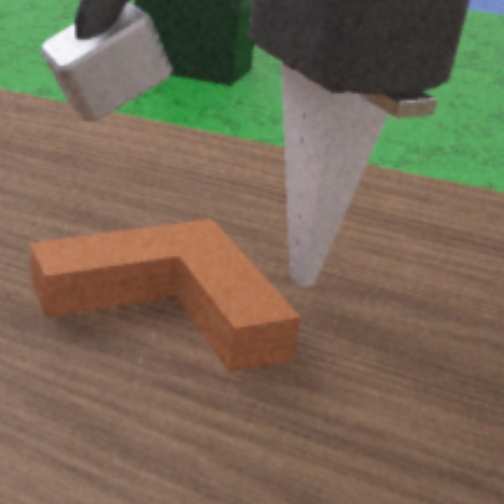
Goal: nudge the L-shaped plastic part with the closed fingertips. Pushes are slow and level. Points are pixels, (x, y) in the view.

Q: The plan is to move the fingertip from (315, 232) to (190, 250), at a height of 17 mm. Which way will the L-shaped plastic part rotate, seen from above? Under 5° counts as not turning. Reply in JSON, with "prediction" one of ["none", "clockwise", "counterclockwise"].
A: {"prediction": "counterclockwise"}

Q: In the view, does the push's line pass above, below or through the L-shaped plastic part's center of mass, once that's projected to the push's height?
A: Above it

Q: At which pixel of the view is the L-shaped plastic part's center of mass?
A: (169, 280)

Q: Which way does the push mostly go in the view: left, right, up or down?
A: left
